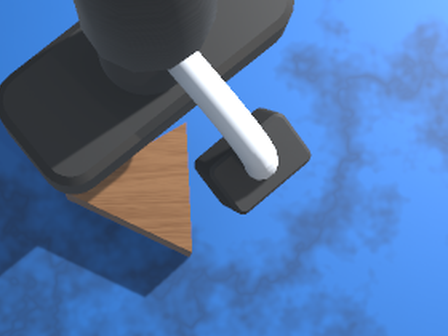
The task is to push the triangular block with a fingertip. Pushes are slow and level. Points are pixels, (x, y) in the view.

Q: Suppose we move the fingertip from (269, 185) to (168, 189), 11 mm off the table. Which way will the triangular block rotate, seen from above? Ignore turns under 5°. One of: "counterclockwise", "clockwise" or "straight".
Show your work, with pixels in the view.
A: In the view, it goes mostly left.
The center of mass is at (147, 192).
The push's line passes through the center of mass.
Pushing left, through the center of mass, slides it with almost no turn.
Answer: straight
